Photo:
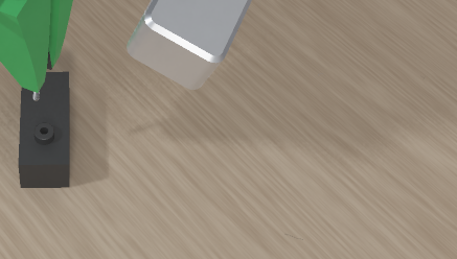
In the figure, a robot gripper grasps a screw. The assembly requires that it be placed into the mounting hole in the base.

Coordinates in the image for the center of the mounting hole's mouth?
(44, 130)

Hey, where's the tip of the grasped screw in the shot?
(36, 98)

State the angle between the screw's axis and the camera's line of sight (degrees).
39

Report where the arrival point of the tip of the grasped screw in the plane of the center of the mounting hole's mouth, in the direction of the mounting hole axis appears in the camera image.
(37, 128)
